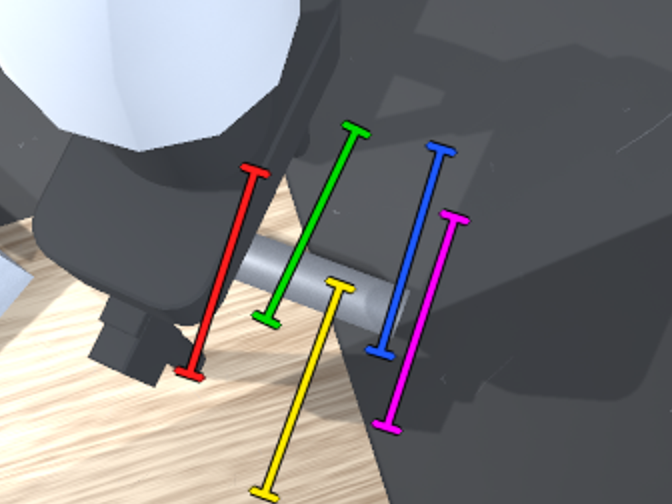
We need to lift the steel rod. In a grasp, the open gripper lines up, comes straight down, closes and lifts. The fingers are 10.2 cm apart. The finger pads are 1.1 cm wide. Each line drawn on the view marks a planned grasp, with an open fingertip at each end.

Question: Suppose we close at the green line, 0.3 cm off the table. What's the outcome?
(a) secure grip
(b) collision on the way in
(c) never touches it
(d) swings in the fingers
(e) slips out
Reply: a
